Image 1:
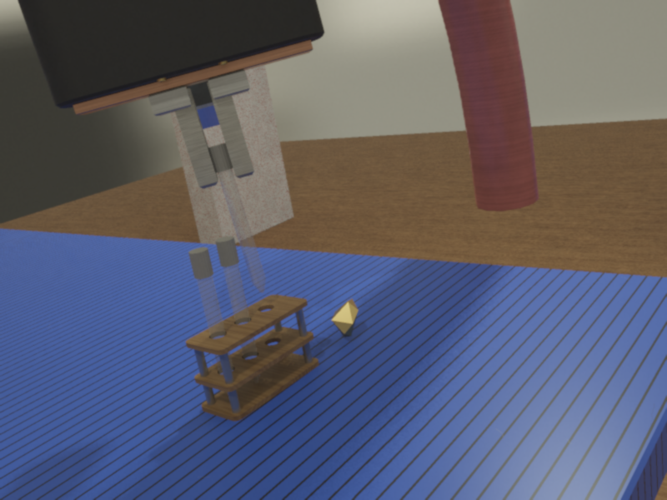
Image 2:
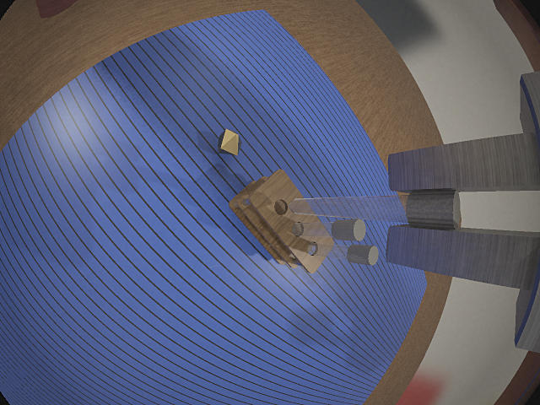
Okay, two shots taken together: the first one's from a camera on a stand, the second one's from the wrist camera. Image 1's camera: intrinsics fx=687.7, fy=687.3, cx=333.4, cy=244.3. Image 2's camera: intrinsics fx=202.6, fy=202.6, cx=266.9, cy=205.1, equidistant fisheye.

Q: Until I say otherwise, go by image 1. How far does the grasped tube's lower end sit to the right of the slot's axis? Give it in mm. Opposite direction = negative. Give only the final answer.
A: -0.1

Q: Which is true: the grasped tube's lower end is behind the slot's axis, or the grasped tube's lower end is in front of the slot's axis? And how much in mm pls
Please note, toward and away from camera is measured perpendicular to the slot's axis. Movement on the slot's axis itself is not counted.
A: behind, 0.2 mm

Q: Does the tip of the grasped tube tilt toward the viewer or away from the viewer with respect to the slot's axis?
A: toward

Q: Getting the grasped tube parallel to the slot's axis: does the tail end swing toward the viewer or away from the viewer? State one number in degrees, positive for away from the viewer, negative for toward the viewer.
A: -4

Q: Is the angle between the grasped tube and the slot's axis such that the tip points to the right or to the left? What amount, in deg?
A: right, 5°

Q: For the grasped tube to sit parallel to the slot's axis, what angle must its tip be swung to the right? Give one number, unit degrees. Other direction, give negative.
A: -5
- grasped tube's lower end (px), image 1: (262, 292)
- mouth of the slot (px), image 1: (265, 308)
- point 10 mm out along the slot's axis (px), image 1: (262, 292)
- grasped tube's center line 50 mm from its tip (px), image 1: (238, 214)
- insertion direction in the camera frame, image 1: [0.16, 0.95, 0.28]
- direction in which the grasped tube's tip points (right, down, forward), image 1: [0.26, 0.94, 0.22]
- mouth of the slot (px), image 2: (281, 207)
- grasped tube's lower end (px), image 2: (289, 206)
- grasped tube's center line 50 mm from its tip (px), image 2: (352, 207)
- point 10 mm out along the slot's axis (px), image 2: (289, 206)
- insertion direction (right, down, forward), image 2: [-0.47, 0.08, 0.88]
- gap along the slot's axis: 10.3 mm
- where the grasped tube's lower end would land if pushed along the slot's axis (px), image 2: (280, 207)
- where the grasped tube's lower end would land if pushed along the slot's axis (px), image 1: (265, 308)
